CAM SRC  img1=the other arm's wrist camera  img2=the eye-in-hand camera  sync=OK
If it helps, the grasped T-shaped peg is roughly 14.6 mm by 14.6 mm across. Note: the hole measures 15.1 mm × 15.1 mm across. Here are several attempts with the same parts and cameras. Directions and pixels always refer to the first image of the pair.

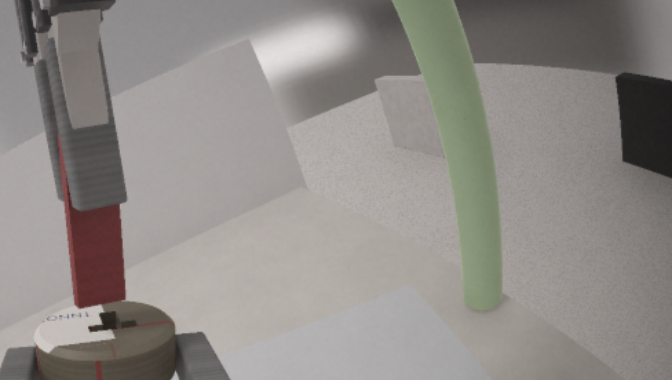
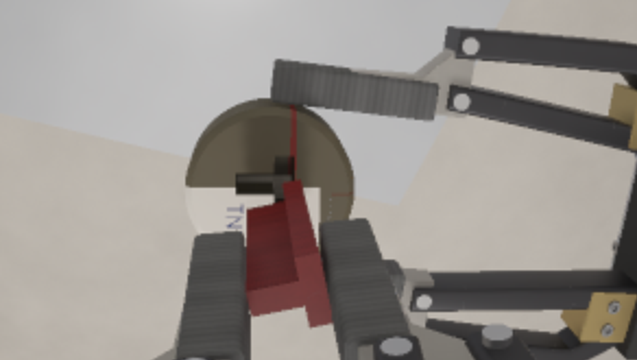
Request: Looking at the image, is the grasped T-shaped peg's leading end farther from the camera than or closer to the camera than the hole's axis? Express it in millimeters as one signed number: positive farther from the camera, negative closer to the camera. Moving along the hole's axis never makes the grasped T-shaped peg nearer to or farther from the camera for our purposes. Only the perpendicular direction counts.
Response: -3.5

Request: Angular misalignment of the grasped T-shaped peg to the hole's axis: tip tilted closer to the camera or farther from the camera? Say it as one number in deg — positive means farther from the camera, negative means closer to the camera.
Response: 0

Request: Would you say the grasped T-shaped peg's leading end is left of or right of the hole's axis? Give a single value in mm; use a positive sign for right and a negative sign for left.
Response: -4.2

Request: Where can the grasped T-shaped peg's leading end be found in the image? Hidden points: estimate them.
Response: (94, 297)

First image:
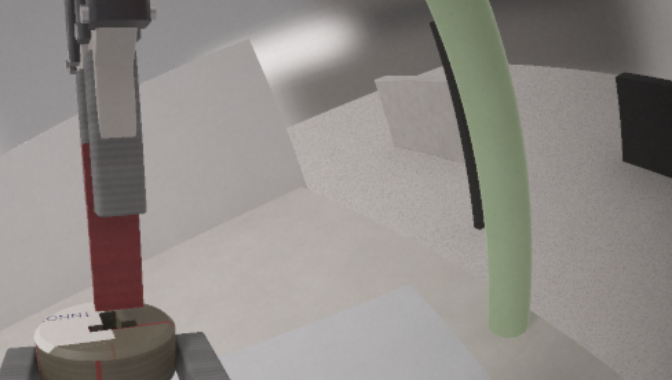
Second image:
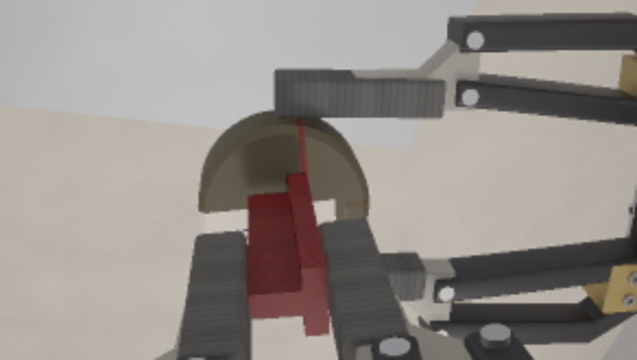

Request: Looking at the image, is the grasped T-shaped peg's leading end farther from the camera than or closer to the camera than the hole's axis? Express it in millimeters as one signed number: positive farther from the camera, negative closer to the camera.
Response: 0.5

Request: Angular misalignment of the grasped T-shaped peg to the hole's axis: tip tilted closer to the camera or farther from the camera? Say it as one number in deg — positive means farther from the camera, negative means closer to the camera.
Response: -1

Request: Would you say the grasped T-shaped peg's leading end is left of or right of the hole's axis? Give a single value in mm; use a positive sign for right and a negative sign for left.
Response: 2.4

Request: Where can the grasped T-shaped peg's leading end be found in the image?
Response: (116, 302)

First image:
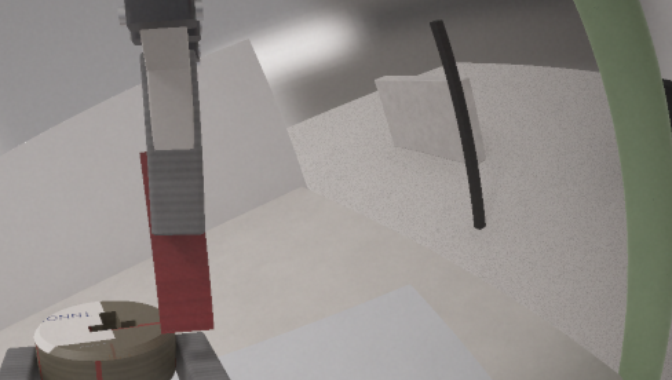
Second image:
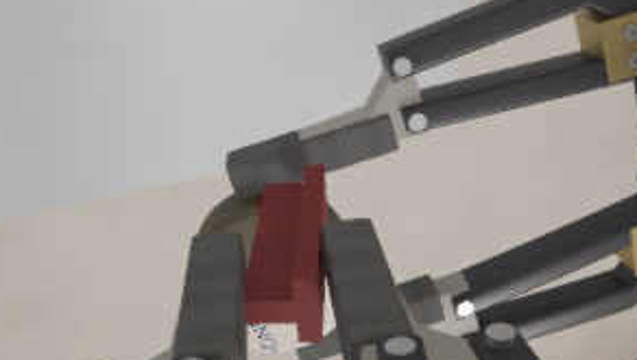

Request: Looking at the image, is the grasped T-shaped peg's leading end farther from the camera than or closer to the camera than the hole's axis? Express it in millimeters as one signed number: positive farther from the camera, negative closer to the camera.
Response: -12.9

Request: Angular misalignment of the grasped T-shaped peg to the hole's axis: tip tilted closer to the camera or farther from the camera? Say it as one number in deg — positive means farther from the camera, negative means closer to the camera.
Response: -8

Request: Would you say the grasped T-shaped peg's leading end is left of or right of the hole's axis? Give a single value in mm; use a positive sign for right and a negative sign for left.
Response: 23.4

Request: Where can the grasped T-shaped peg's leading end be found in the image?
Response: (188, 324)

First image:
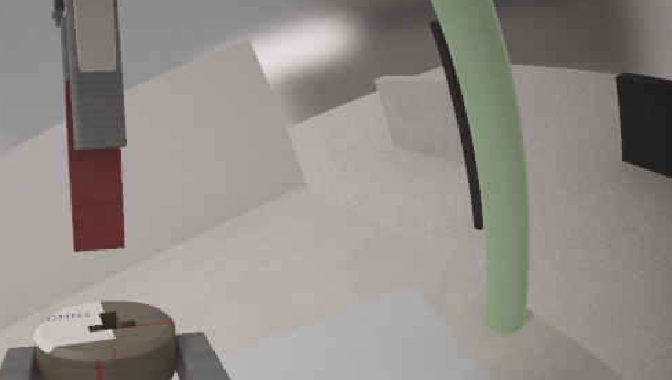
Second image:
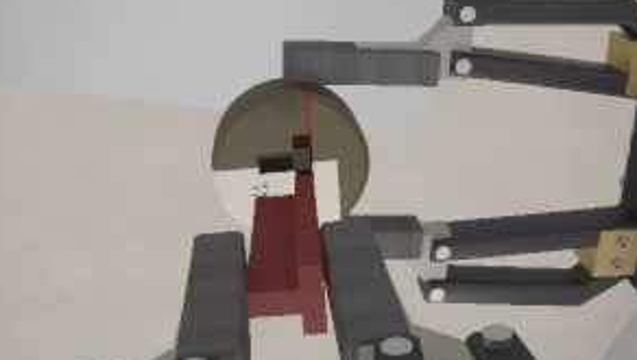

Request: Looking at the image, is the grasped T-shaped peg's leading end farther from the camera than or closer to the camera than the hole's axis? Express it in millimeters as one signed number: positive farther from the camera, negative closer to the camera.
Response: 0.9

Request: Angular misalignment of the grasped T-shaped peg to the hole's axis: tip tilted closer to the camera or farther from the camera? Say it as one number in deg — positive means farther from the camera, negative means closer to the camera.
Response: -3

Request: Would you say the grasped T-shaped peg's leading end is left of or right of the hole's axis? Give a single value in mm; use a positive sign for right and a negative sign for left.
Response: -2.3

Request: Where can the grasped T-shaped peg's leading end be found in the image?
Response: (96, 246)
